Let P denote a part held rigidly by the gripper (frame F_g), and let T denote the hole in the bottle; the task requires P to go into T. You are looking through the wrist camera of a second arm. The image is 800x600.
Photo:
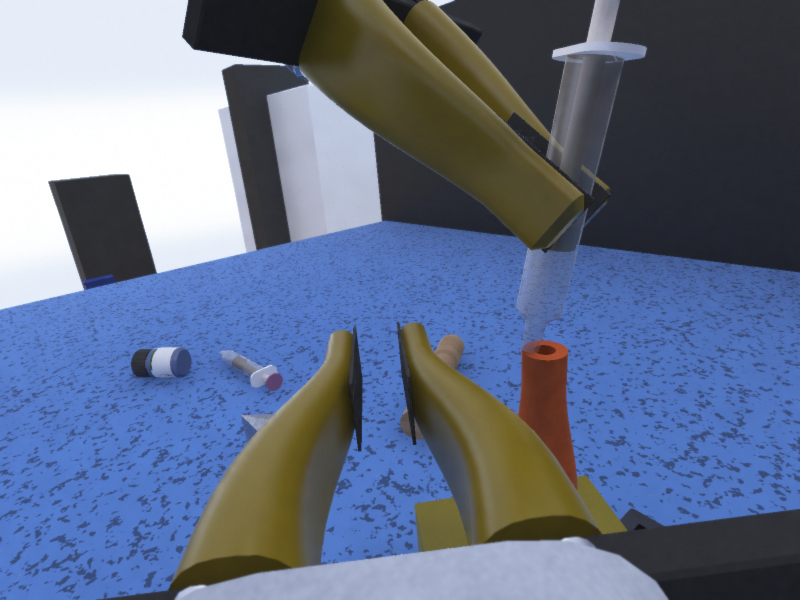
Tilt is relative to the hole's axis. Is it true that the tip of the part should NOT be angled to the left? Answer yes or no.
yes
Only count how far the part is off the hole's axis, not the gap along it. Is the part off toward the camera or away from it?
toward
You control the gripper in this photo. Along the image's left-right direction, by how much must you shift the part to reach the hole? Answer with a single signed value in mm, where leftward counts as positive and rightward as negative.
-4 mm
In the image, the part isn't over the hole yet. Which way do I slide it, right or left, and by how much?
Right, 4 mm
